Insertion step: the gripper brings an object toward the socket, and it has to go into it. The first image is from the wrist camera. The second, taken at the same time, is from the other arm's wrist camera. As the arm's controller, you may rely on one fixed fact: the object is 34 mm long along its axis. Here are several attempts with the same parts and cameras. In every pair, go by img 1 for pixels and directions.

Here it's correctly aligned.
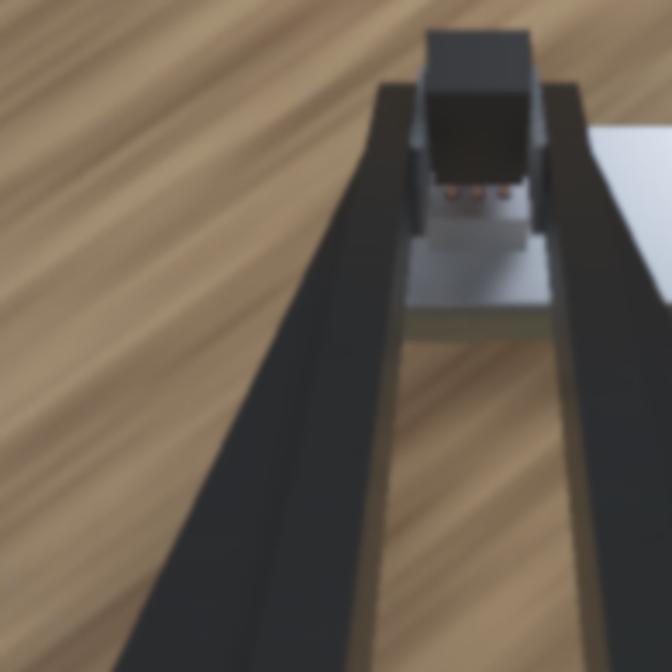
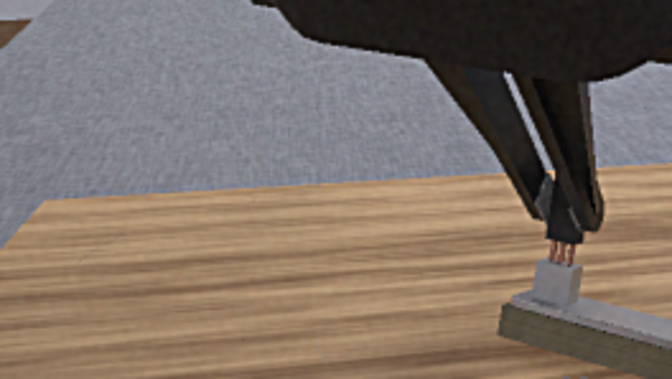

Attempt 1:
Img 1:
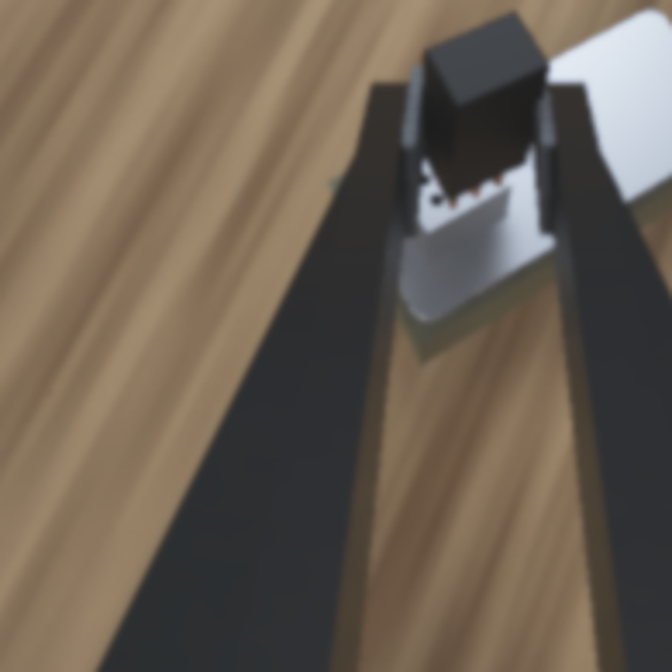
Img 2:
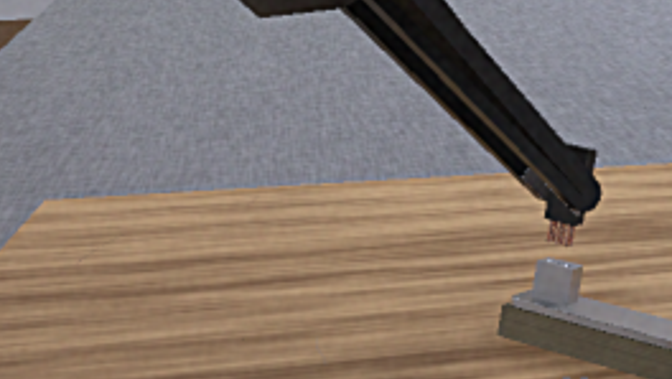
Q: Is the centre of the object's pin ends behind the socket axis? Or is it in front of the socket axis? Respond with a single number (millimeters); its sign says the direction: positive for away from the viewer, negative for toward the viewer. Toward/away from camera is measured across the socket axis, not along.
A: -4
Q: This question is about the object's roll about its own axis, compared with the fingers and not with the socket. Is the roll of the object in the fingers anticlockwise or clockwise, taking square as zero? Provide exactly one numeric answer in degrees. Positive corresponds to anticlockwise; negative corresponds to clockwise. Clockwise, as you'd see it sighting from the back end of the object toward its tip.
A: 28
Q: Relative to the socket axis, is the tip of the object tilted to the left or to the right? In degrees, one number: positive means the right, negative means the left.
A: -2
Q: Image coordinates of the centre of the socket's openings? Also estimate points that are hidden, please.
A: [451, 177]

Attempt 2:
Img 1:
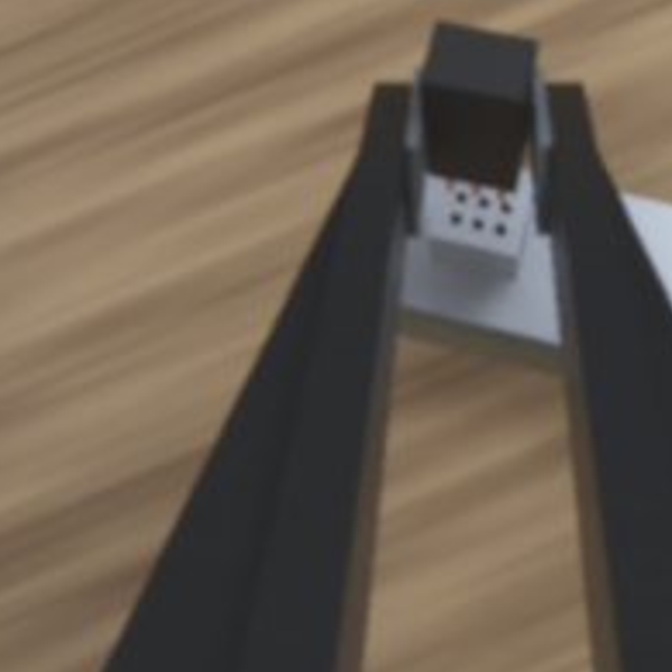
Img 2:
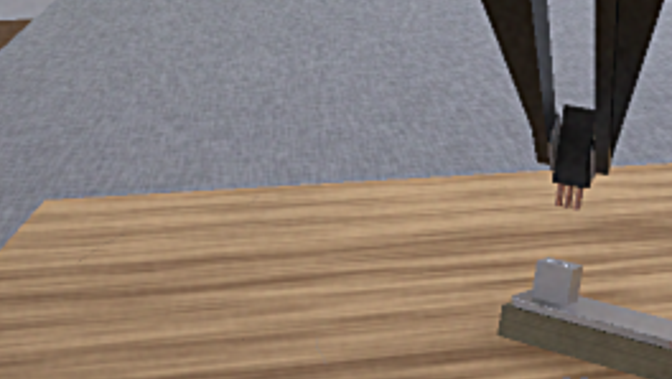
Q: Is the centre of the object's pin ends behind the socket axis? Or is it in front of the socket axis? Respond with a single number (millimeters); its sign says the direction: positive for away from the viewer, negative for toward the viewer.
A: -3
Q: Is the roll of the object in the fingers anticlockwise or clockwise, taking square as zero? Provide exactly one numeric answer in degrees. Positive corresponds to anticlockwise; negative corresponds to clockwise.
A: -13
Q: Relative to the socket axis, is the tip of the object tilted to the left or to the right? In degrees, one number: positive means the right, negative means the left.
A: 0
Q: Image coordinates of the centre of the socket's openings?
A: [481, 213]

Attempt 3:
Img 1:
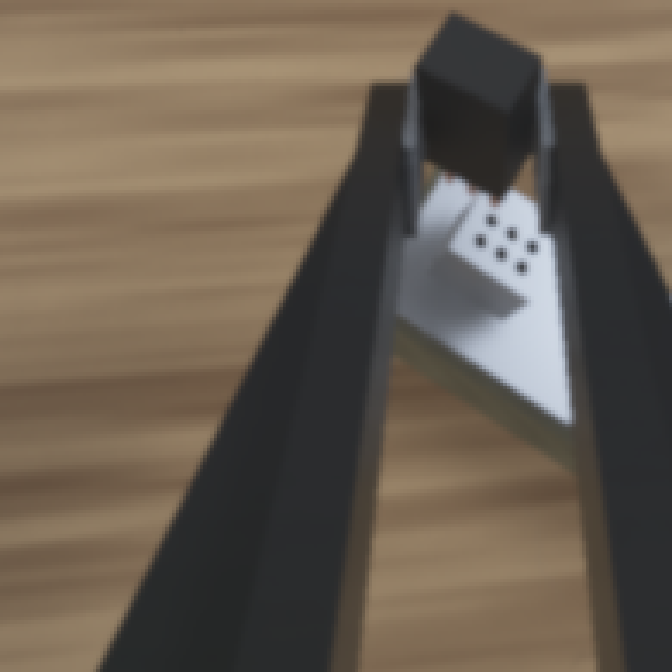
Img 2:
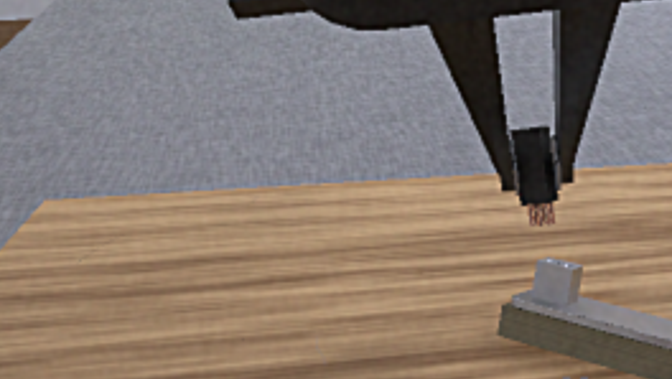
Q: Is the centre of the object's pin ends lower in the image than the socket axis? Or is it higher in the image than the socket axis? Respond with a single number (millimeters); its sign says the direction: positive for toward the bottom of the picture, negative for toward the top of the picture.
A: -5
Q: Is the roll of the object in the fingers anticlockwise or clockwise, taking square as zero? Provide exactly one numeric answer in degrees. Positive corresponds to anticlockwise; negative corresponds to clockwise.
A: -30
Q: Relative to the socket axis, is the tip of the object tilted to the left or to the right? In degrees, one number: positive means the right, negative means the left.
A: 17
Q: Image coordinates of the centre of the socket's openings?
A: [507, 243]

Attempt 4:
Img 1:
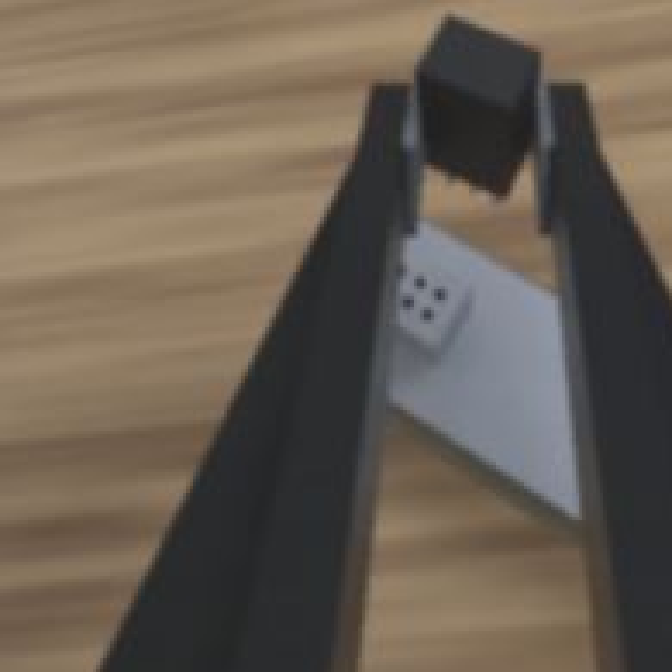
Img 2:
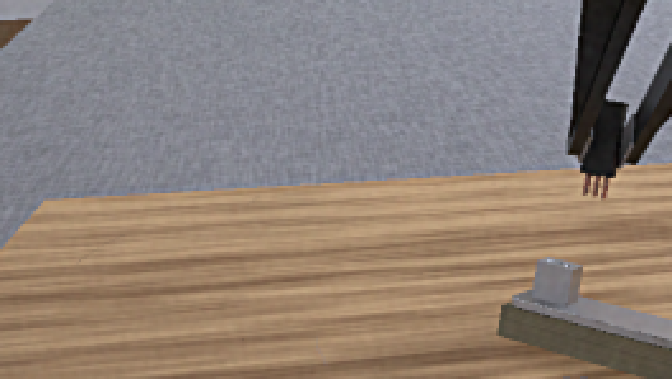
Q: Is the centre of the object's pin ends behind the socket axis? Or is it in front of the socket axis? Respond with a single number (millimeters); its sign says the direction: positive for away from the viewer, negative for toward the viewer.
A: 7
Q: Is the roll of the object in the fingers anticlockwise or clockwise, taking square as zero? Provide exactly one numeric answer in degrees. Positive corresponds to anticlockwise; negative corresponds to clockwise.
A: -25
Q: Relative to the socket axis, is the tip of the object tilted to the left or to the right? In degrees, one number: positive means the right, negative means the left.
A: 0
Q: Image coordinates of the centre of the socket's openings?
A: [414, 292]
